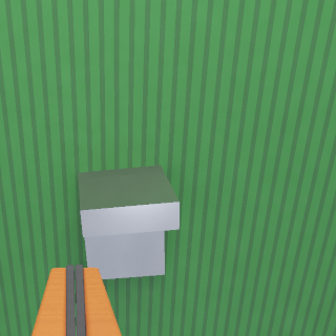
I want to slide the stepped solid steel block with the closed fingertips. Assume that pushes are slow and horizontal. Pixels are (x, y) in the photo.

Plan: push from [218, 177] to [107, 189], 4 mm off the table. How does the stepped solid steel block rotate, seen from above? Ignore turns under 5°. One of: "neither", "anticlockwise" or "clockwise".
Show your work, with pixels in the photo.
In the photo, it goes mostly left.
The center of mass is at [124, 215]. Projected to the push's height, it's at [121, 206].
The push's line passes above the center of mass.
Pushing left, above the center of mass, turns it counterclockwise.
Answer: anticlockwise
